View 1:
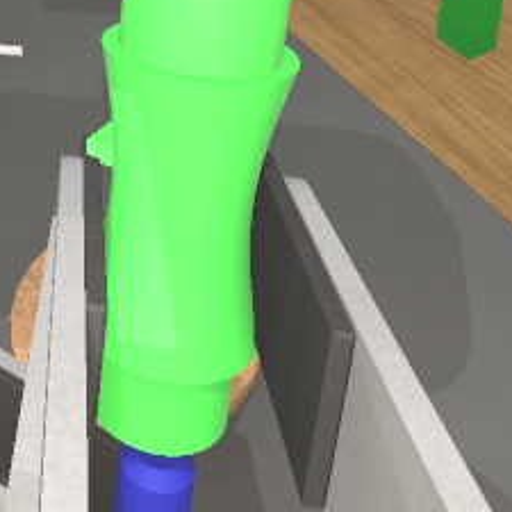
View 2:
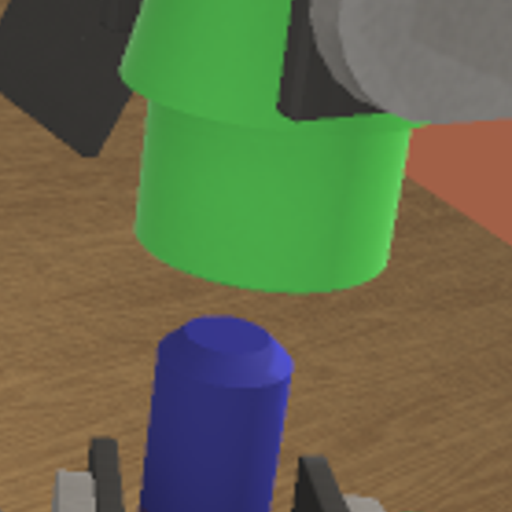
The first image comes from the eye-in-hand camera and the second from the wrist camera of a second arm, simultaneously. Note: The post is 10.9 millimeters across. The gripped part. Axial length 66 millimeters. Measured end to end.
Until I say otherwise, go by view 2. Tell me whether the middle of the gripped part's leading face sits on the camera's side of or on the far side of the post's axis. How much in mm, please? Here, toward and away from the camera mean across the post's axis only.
camera's side, 1 mm
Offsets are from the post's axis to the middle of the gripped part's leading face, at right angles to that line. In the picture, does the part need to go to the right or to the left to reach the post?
It needs to go to the left.
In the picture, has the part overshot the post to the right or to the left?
It has overshot to the right.
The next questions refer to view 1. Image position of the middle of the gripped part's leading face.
(155, 402)
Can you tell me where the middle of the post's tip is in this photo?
(158, 450)
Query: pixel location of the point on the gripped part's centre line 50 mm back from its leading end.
(196, 69)
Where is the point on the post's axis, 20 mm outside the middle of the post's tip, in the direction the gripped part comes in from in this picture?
(173, 330)
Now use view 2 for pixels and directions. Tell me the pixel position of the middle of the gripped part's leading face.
(258, 242)
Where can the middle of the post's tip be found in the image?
(227, 334)
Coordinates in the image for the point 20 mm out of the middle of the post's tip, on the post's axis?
(259, 102)
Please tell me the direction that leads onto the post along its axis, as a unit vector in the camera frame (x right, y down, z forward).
[-0.03, 0.93, 0.37]
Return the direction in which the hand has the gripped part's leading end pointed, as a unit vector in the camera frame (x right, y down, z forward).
[-0.03, 0.93, 0.37]
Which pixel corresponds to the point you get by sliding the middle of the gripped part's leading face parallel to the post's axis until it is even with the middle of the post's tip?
(244, 340)
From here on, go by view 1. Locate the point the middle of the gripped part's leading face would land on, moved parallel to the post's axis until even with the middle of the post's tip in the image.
(149, 453)
